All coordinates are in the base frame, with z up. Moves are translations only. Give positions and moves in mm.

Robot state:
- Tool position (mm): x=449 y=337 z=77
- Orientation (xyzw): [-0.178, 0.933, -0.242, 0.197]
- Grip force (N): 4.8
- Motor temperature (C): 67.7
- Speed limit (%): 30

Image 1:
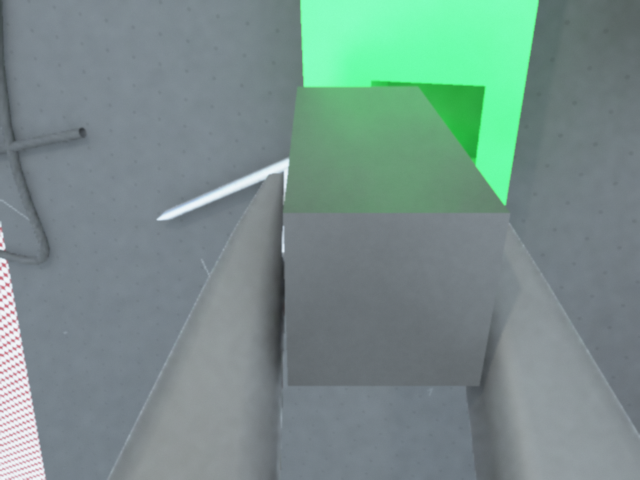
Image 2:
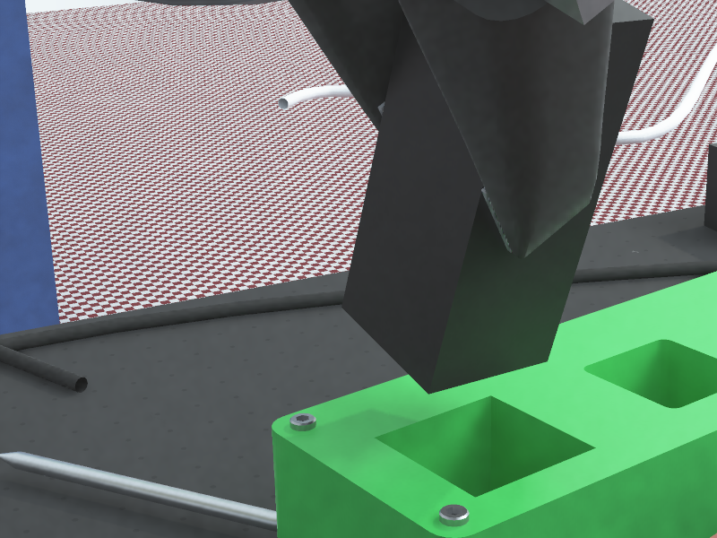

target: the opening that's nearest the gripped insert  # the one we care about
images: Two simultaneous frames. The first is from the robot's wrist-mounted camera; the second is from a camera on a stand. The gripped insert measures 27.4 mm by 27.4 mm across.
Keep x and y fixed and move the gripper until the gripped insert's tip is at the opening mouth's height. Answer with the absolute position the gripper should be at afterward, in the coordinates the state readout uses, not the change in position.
x=449 y=337 z=61
